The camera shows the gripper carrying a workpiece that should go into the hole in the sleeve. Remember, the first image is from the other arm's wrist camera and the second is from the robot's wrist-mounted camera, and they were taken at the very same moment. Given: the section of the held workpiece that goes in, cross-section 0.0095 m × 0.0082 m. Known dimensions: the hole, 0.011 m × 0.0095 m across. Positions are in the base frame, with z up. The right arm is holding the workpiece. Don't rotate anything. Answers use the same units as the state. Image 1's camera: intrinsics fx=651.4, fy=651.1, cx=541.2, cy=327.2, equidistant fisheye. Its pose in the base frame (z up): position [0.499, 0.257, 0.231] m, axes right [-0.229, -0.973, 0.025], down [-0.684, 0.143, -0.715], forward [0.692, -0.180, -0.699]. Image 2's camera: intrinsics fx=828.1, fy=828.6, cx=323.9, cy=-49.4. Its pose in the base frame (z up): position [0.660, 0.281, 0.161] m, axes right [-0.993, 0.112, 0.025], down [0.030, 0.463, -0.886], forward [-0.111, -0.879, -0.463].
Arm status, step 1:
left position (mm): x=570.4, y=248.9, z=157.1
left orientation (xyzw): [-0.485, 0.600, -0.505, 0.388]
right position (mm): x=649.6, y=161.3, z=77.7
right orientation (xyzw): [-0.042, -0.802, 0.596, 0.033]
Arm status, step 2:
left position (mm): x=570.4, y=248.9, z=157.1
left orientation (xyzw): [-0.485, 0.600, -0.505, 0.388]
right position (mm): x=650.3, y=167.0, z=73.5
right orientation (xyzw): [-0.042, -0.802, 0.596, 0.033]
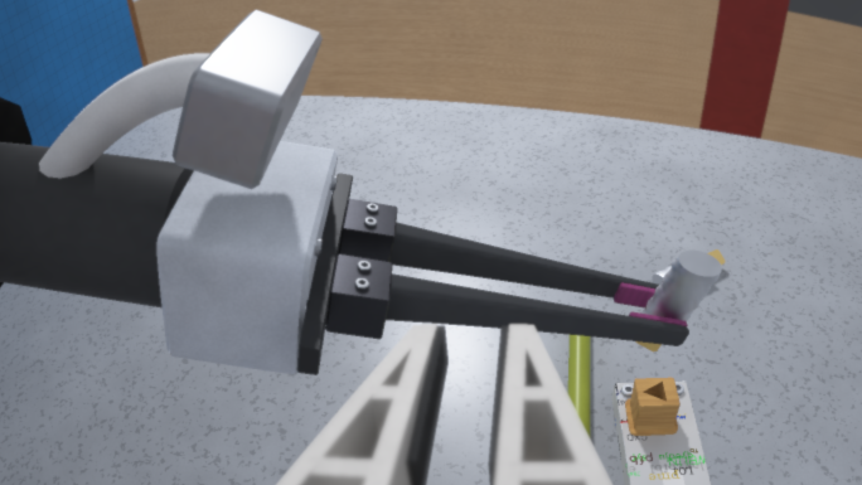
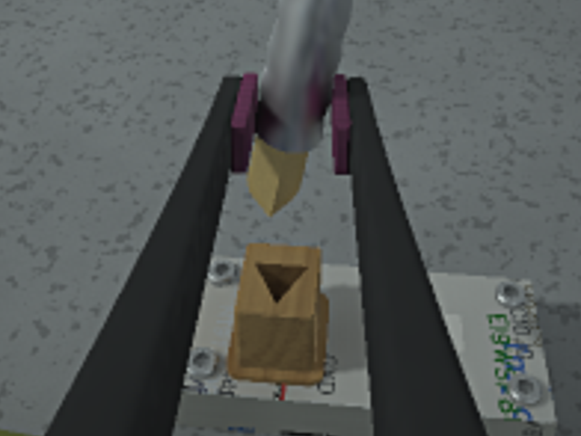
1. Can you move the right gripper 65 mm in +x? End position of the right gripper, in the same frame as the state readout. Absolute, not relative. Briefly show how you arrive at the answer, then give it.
Now at x=650.3, y=167.0, z=73.5
Move by x=65.0, y=0.0, z=0.0
x: 650.3 + 65.0 = 715.3
y: 167.0 + 0.0 = 167.0
z: 73.5 + 0.0 = 73.5
Answer: x=715.3, y=167.0, z=73.5
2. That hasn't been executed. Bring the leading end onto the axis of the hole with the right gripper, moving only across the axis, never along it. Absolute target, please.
x=648.2, y=158.5, z=73.5
